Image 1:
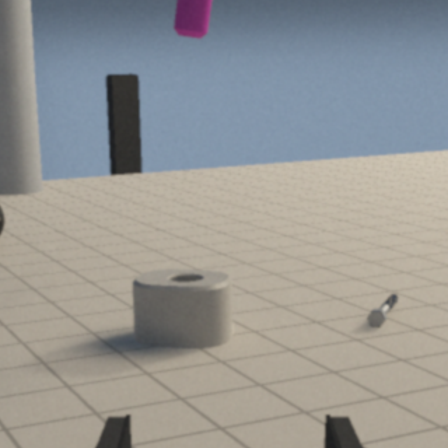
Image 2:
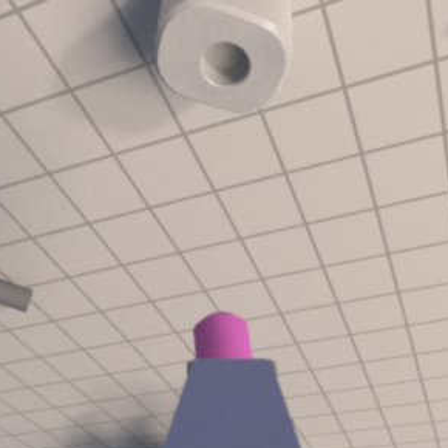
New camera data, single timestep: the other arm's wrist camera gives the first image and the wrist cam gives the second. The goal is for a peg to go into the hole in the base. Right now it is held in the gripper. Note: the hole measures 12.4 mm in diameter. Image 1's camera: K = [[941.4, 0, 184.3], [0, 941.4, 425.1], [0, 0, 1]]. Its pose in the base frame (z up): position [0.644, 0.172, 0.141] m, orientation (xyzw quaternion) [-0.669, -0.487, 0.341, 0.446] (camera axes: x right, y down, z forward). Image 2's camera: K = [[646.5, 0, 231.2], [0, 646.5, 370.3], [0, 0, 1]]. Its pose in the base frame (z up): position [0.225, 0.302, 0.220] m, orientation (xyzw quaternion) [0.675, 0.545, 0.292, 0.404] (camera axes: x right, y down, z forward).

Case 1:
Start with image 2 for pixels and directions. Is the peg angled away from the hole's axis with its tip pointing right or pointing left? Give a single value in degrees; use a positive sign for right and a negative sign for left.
-9

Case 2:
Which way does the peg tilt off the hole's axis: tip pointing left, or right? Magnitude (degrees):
9° left

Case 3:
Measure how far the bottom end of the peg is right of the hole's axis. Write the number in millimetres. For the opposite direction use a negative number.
+3.1

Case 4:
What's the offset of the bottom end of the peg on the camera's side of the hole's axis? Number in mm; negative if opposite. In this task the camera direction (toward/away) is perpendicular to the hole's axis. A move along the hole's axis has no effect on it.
-2.0

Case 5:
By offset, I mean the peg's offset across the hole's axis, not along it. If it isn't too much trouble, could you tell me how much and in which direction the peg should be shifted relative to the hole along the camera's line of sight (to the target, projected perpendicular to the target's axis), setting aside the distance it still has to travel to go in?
2.0 mm toward the camera
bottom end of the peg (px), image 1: (189, 37)
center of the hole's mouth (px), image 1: (185, 277)
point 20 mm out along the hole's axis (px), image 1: (184, 221)
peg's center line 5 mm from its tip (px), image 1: (191, 20)
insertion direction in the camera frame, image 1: [0.02, 0.93, 0.37]
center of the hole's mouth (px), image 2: (225, 65)
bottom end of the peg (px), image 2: (219, 321)
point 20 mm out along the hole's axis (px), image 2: (221, 116)
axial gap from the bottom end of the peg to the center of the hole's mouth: 79.6 mm
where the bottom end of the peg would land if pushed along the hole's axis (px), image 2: (236, 73)
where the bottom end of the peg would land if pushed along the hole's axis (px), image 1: (194, 278)
